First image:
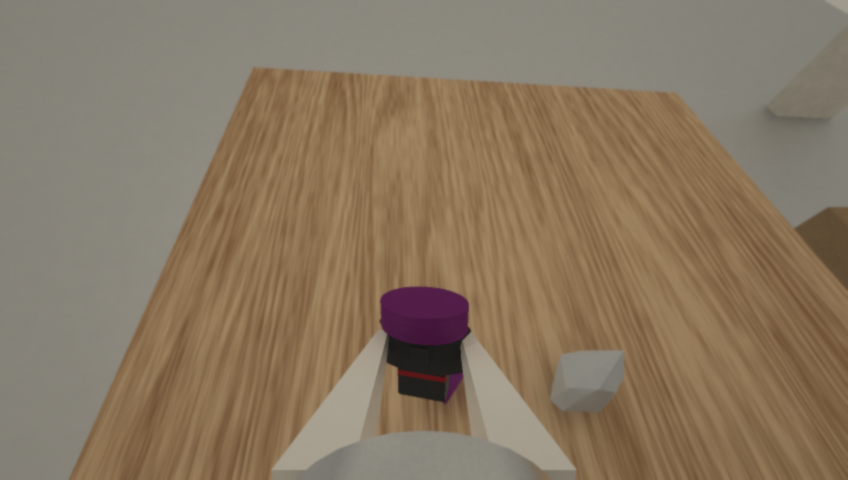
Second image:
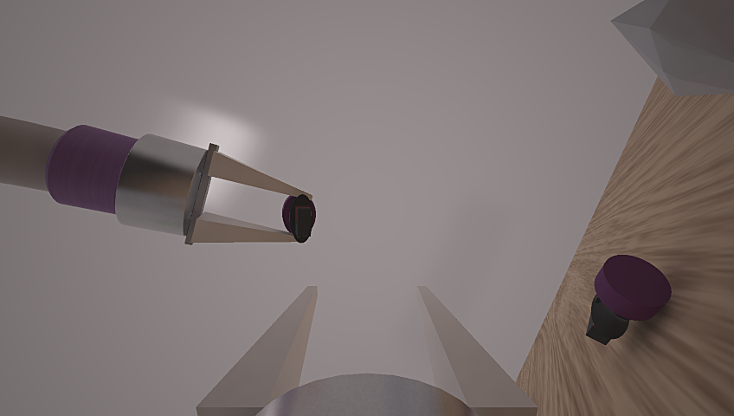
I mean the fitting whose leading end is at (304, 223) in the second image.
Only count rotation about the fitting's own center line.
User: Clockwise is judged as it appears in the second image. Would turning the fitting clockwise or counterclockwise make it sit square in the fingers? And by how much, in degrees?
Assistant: clockwise, 14°

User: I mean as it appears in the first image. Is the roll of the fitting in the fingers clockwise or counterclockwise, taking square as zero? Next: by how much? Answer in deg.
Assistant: clockwise, 14°

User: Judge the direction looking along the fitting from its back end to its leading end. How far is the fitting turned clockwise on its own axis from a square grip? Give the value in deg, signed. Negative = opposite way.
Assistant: 14

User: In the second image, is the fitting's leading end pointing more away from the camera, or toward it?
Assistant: toward

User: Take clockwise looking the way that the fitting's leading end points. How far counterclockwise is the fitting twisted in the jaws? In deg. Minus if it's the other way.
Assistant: -14
